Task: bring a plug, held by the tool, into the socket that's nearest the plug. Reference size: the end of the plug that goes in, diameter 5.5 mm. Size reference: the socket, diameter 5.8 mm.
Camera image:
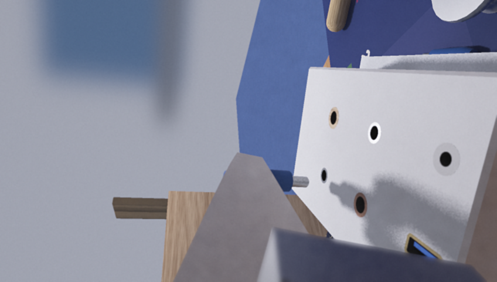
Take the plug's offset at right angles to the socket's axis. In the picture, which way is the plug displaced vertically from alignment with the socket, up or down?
Down

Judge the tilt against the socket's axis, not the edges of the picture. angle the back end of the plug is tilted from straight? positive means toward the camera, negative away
+10°

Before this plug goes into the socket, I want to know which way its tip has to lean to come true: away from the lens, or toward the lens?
Toward the lens
